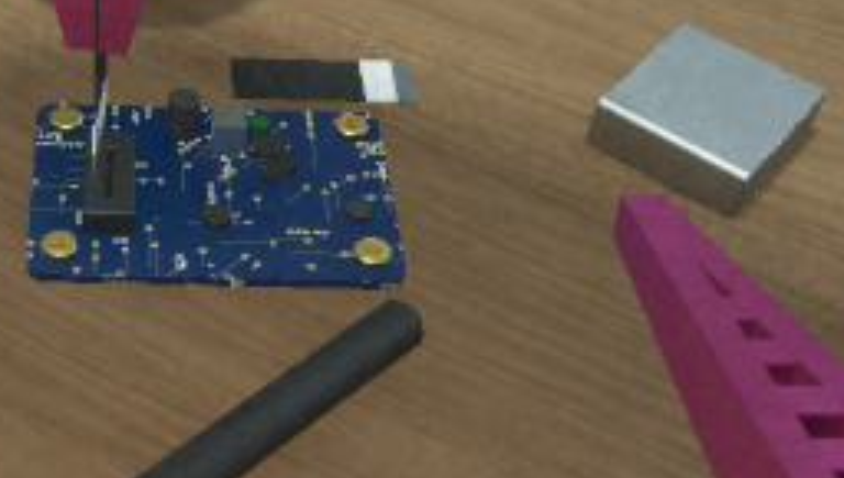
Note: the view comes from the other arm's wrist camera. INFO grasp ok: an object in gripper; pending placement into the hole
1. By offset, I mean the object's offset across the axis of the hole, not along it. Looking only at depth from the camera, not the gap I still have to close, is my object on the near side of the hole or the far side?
It's on the near side.
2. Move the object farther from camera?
Yes
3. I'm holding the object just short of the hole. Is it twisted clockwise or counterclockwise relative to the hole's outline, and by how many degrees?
Clockwise, 7.3 degrees.
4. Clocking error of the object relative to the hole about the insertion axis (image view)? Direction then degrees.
CW 7.3 deg
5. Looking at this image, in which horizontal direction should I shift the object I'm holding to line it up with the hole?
To the right.
